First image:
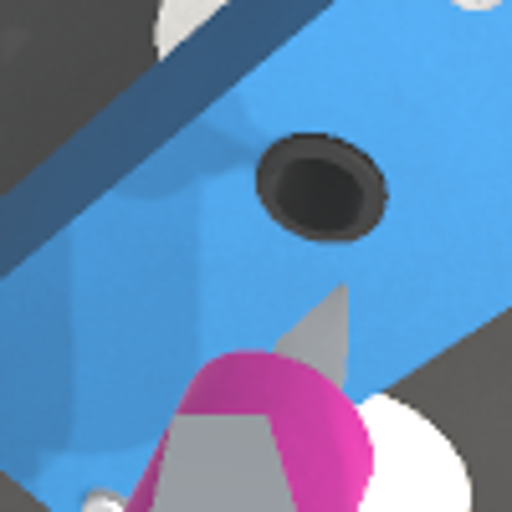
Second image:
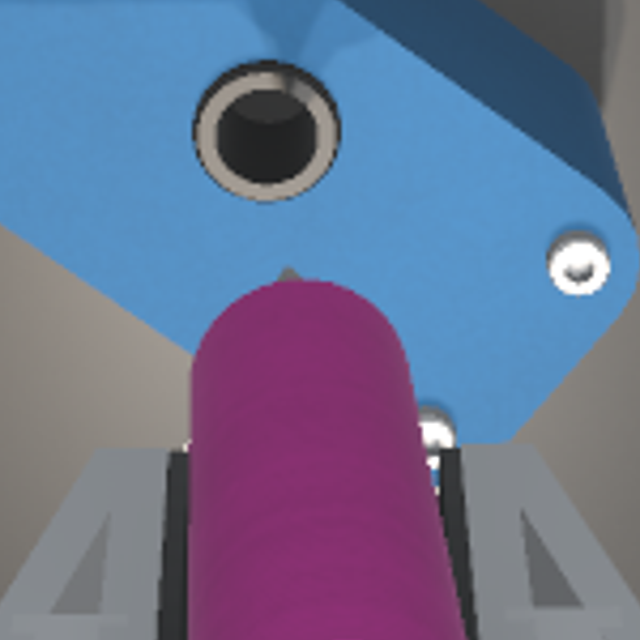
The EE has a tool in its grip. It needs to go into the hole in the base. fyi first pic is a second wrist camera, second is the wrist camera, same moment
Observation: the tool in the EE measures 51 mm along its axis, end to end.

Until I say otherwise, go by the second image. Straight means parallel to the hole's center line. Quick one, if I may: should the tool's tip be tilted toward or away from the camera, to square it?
Toward
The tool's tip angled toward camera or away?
away
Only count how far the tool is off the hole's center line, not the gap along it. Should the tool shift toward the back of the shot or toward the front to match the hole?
Toward the front
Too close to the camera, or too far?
Too far.
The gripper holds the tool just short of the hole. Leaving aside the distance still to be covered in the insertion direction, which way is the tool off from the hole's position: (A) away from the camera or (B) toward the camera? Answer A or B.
A
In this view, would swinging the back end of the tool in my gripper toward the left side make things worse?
No
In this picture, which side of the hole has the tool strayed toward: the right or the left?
It has strayed toward the right.
